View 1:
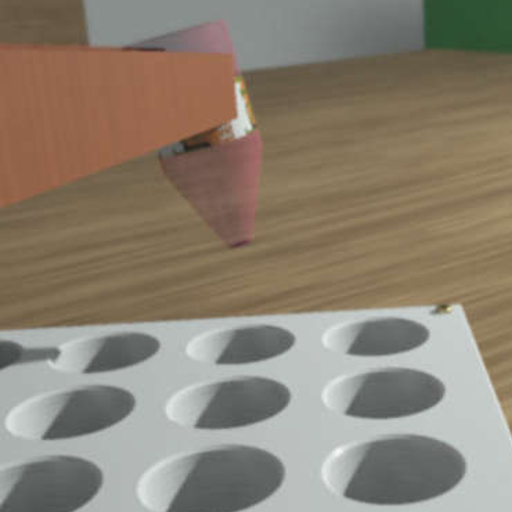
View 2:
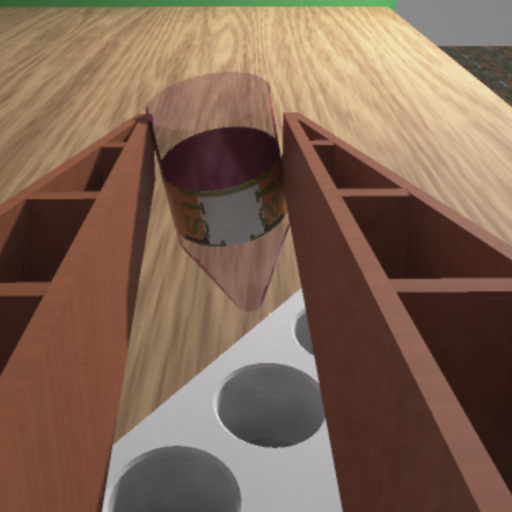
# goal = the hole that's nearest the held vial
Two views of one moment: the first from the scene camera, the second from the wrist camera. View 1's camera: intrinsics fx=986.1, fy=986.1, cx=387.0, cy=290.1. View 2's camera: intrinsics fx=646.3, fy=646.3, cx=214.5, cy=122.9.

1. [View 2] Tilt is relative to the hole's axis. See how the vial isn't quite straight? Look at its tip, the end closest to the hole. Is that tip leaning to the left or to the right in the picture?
Right

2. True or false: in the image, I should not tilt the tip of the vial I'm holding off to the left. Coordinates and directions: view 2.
False

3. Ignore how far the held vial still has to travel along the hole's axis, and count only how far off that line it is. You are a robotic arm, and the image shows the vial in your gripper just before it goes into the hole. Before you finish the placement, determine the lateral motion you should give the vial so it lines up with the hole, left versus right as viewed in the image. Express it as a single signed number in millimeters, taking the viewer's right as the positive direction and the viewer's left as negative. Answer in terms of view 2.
+6 mm

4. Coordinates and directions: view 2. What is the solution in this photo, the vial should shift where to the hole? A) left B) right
B

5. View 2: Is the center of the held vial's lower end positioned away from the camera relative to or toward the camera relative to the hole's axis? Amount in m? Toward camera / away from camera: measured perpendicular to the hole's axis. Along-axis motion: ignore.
Away, 0.005 m

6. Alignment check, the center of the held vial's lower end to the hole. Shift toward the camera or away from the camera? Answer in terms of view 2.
Toward

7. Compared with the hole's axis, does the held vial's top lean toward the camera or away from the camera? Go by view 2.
Toward

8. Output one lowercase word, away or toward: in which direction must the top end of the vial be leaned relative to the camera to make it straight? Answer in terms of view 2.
away

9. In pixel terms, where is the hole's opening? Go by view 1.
(241, 343)

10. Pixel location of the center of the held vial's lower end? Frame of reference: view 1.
(240, 244)

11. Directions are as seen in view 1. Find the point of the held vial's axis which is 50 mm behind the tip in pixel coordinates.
(181, 60)

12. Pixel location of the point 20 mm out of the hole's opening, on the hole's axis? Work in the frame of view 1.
(234, 273)

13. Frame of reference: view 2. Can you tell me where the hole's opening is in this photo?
(270, 401)

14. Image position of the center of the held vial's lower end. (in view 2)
(249, 302)

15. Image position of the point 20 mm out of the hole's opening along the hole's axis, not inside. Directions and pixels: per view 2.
(272, 335)

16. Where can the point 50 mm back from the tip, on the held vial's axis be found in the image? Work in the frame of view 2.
(213, 127)

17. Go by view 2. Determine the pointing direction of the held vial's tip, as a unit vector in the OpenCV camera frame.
[0.18, 0.87, 0.45]

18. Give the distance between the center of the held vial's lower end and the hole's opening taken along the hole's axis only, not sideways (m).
0.026 m

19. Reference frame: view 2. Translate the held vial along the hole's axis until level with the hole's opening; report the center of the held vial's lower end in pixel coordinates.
(249, 385)

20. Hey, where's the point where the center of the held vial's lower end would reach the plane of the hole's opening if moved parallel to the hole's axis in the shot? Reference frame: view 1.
(248, 332)
